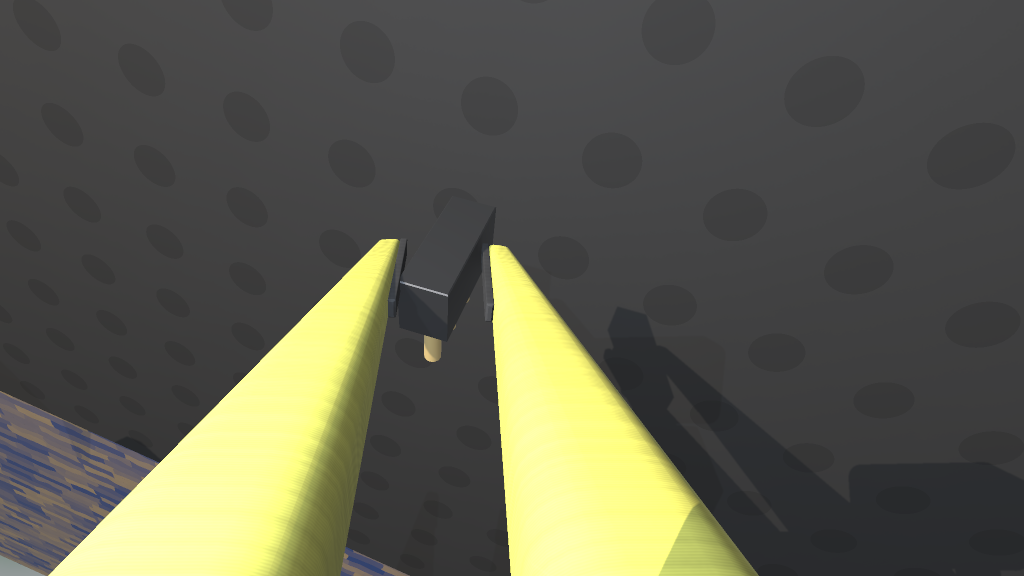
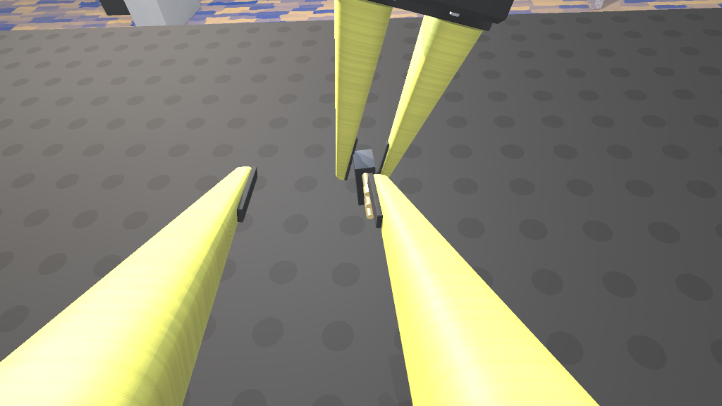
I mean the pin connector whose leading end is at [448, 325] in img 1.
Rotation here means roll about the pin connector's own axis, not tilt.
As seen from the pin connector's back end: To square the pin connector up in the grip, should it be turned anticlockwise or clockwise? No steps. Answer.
anticlockwise
